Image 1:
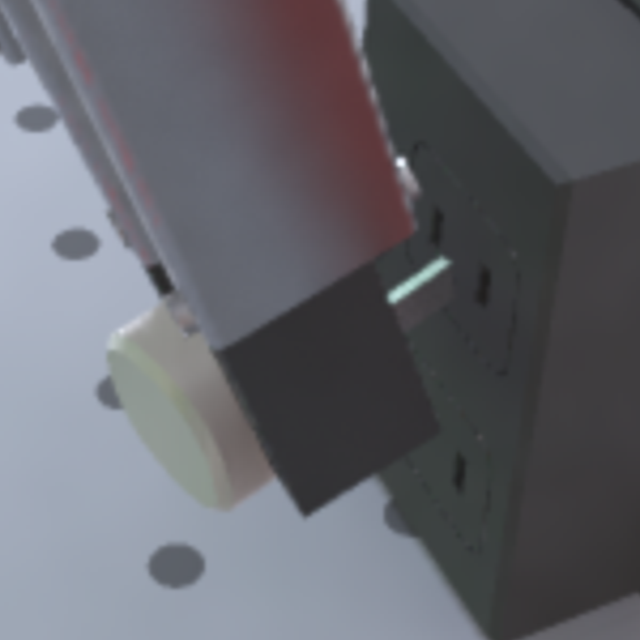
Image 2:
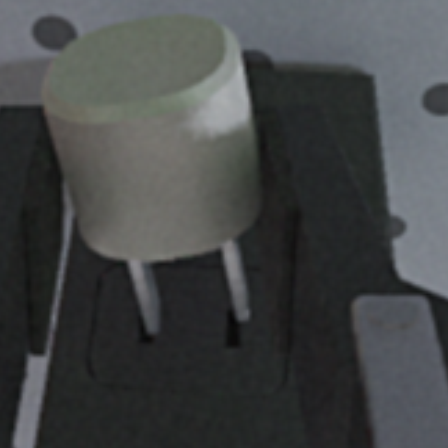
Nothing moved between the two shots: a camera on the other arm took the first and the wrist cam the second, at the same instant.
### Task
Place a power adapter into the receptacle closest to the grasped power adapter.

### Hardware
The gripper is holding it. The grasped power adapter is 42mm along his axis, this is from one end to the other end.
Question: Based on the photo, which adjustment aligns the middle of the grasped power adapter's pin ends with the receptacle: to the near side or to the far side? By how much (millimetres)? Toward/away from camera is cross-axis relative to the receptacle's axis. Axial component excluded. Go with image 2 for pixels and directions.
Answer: Far side, 2.0 mm
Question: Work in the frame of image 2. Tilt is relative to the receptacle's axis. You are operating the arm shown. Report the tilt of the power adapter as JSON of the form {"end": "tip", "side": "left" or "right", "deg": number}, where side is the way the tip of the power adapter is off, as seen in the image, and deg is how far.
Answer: {"end": "tip", "side": "right", "deg": 12}
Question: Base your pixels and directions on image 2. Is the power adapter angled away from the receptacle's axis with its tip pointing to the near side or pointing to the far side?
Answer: Near side
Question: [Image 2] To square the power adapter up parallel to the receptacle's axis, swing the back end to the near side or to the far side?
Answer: Near side
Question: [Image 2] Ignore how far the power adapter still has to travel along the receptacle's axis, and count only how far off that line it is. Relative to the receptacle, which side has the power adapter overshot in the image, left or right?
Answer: Right
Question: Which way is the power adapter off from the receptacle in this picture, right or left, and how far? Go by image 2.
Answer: Right, 1.3 mm
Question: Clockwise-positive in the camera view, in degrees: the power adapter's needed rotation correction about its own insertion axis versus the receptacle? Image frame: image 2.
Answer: 4°
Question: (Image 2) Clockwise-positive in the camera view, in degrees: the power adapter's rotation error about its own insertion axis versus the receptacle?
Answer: -4°
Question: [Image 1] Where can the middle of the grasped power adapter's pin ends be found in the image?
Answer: [419, 252]
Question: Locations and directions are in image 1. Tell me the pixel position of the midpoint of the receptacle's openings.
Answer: [459, 258]
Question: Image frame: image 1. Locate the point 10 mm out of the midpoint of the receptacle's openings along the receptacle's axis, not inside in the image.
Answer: [392, 279]
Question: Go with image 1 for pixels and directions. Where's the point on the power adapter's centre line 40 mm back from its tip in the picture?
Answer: [173, 420]
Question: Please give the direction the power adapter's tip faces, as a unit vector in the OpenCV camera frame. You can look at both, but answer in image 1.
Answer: [0.77, -0.49, 0.40]
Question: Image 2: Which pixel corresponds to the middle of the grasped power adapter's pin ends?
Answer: [198, 313]
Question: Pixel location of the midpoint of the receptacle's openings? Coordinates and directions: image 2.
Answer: [189, 325]
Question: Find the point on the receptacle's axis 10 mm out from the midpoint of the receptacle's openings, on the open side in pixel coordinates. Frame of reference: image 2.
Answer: [190, 281]
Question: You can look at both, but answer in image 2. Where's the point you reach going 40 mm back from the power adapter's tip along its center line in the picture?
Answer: [141, 70]
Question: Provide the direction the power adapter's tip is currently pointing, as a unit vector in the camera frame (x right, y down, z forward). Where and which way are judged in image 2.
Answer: [0.19, 0.84, 0.50]
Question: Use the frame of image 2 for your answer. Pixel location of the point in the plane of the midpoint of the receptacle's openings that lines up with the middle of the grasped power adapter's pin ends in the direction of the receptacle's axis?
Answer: [197, 336]
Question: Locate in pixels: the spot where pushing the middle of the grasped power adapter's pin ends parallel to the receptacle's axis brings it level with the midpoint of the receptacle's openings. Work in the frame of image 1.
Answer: [455, 241]
